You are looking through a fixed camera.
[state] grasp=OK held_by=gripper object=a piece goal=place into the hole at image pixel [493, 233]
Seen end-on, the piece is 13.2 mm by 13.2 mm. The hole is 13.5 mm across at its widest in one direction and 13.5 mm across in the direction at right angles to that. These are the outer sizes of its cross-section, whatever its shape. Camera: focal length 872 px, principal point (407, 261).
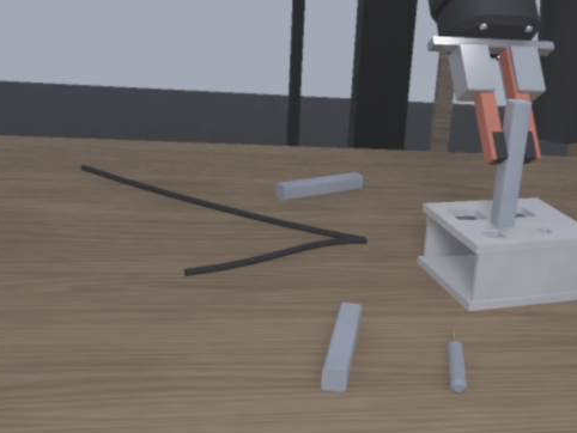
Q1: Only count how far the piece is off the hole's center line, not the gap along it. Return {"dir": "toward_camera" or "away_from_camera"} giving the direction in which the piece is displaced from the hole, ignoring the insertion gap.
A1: {"dir": "away_from_camera"}

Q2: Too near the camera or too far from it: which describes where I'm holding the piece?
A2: Too far from it.

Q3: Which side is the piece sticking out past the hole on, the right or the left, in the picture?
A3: right

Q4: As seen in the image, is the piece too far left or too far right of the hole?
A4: Too far right

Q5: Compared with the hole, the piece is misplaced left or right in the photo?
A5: Right
